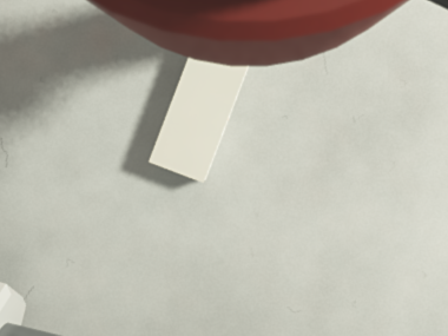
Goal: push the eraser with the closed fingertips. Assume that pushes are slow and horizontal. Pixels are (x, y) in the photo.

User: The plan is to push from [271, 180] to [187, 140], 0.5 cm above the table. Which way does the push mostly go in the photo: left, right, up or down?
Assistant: left

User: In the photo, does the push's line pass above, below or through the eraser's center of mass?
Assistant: Below it

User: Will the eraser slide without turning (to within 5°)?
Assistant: No
